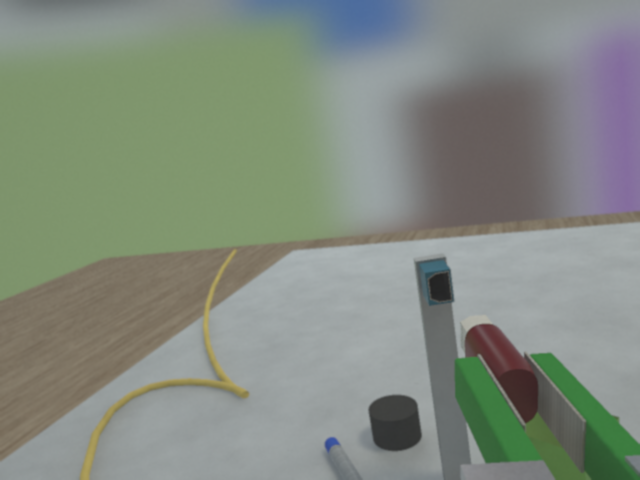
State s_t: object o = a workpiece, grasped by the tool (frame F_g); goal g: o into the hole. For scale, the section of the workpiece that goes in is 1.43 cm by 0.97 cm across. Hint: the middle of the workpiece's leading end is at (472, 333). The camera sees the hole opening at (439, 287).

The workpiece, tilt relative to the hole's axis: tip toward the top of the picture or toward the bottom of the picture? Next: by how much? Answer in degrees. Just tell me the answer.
0 deg
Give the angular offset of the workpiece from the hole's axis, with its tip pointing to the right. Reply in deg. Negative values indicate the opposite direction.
0
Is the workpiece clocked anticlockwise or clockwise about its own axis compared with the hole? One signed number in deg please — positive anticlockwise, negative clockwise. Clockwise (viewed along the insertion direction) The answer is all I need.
-5
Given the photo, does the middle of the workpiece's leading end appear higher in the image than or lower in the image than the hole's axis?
Higher
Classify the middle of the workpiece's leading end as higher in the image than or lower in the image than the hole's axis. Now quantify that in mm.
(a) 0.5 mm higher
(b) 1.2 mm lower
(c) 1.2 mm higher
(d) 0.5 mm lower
c
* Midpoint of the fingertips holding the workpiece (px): (501, 373)
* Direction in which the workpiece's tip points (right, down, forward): [0.02, -0.21, 0.98]
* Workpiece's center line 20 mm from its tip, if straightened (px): (487, 354)
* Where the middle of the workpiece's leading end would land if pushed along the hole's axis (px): (440, 285)
